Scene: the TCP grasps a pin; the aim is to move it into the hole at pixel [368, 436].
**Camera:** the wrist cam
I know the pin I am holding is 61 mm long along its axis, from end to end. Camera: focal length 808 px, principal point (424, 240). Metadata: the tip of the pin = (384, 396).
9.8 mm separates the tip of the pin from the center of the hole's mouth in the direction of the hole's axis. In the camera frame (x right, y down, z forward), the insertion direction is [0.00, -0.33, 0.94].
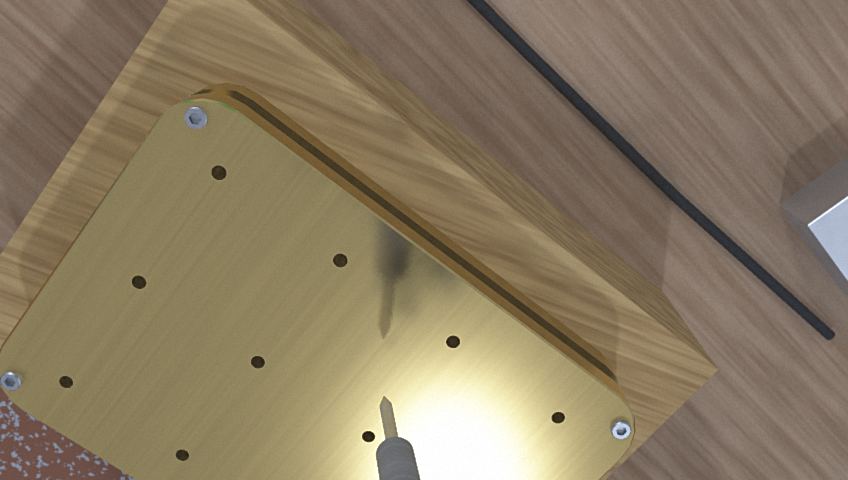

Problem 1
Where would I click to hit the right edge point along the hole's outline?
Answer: (375, 437)

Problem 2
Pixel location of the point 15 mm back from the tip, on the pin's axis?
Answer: (392, 438)

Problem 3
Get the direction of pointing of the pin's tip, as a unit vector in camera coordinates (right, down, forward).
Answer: [-0.14, -0.30, 0.94]

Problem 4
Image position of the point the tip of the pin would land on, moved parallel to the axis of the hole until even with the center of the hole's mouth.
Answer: (386, 371)

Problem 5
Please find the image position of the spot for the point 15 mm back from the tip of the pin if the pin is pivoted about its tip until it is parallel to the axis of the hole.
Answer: (379, 441)

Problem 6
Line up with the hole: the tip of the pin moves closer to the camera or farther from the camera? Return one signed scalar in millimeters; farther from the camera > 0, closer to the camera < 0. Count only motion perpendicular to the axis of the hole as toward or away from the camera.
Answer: 15.5

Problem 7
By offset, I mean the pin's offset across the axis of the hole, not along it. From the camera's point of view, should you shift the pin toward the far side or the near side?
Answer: The far side

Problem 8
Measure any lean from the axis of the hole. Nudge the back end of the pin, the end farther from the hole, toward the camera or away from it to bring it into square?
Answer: Away from it

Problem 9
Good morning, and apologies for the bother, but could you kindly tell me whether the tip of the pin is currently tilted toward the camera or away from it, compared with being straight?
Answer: Away

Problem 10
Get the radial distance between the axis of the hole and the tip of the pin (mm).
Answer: 15.6
